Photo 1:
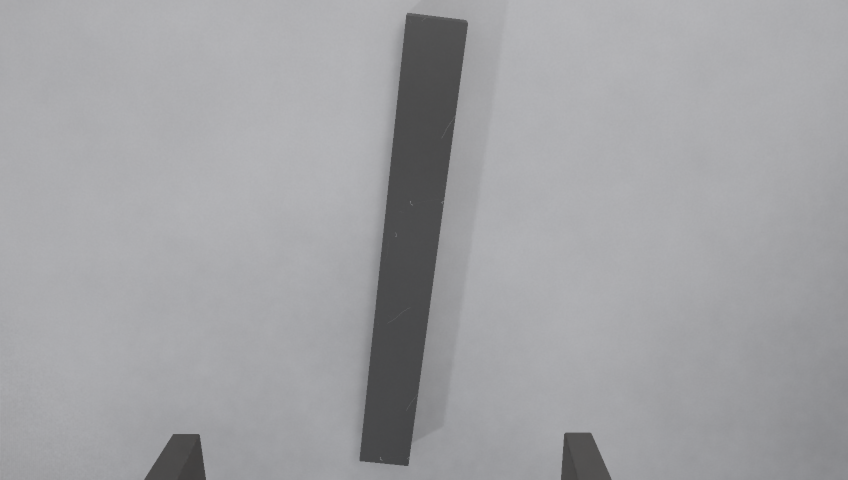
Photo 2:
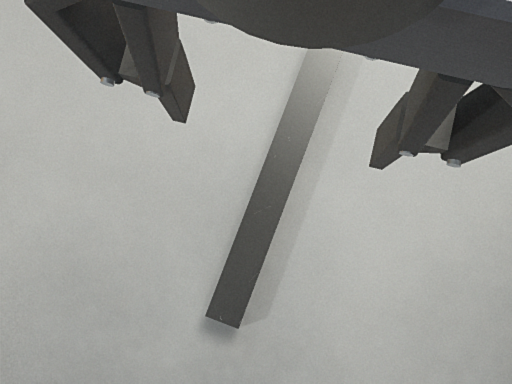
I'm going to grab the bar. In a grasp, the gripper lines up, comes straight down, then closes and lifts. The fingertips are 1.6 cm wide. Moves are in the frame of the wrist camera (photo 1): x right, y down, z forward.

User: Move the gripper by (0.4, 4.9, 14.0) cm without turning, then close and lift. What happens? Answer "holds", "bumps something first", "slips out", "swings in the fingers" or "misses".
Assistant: misses

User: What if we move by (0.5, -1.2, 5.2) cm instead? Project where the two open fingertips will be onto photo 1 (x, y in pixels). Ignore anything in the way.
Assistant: (280, 361) and (544, 360)
